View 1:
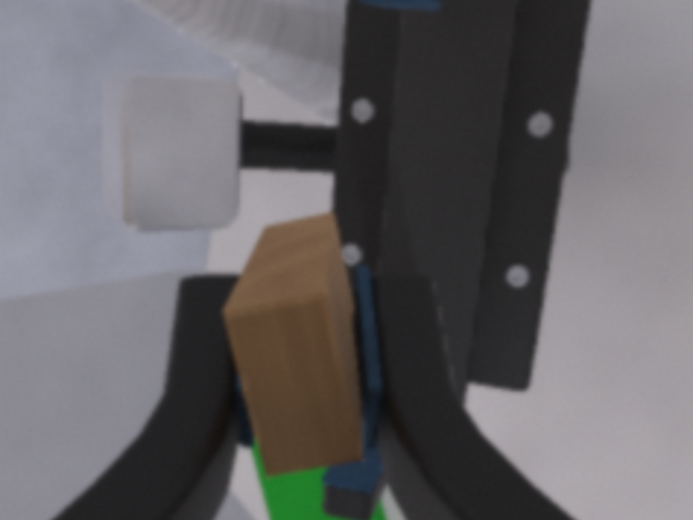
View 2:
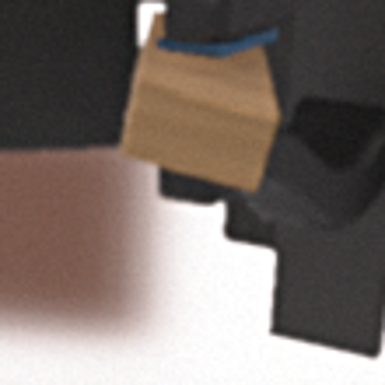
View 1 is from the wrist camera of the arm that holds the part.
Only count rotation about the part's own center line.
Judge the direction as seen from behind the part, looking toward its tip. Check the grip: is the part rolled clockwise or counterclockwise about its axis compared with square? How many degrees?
Counterclockwise, 13°

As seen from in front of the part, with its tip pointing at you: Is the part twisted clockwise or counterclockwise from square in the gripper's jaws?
Clockwise

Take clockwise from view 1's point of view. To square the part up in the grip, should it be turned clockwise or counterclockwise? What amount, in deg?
Clockwise, 13°

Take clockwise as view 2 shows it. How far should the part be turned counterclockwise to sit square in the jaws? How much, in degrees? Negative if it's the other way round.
+13

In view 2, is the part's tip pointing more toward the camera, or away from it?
Toward
